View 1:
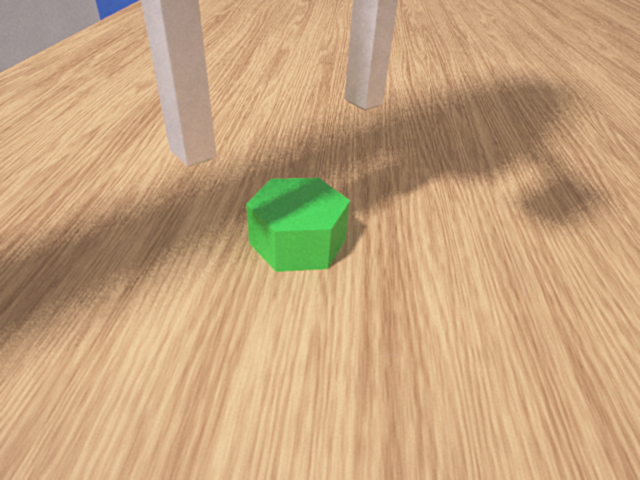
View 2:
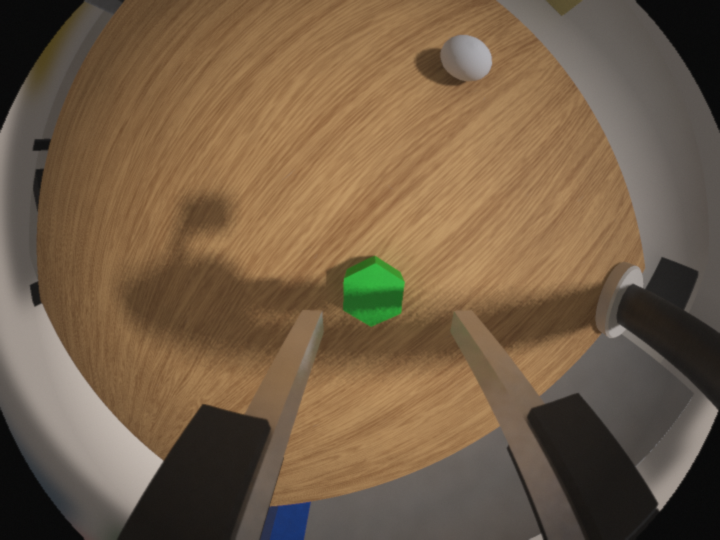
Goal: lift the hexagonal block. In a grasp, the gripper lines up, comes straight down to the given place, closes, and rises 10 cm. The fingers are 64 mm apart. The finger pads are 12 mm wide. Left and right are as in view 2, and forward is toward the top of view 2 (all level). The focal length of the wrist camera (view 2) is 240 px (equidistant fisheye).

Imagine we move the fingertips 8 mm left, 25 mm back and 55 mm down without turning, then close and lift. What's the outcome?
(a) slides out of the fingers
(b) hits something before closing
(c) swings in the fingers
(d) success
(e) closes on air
a

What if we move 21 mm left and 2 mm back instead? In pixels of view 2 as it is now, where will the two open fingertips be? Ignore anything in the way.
(284, 321) and (411, 324)

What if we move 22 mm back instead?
(326, 356) and (444, 355)

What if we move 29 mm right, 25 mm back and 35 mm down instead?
(378, 329) and (469, 326)

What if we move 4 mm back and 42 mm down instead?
(335, 295) and (431, 295)
